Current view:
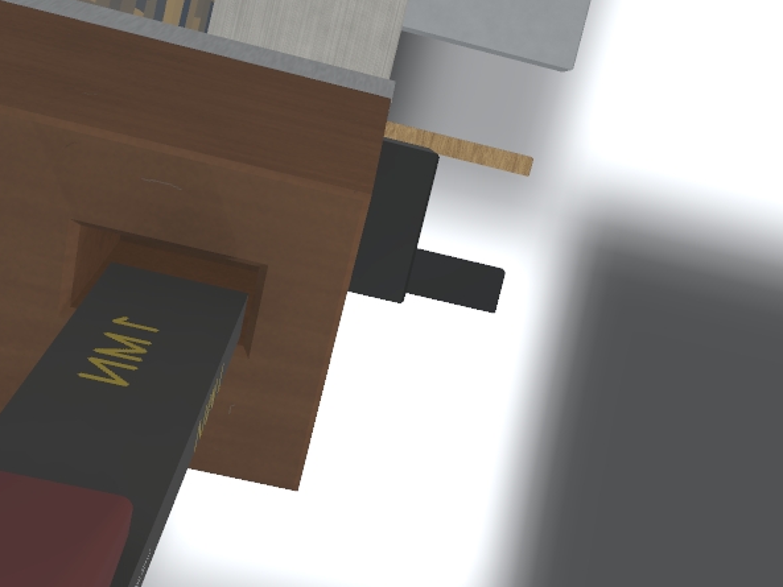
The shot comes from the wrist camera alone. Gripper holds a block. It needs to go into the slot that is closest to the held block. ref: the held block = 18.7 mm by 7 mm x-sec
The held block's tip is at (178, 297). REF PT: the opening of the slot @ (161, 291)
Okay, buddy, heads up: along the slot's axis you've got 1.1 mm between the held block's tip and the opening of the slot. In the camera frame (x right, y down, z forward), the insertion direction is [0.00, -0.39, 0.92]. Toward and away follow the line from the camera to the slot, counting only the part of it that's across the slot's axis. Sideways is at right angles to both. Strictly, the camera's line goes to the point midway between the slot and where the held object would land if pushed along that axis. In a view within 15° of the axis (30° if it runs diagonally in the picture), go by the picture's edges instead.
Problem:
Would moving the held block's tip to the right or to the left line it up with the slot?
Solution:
Left
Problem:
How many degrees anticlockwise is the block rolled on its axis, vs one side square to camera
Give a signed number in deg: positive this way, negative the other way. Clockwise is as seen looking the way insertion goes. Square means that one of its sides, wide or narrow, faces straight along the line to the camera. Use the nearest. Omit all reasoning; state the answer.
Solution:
16
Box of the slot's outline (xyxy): [66, 228, 257, 350]
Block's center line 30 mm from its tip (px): (108, 423)
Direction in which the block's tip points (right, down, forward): [0.00, -0.39, 0.92]
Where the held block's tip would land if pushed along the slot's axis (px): (180, 293)
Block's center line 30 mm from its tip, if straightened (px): (108, 423)
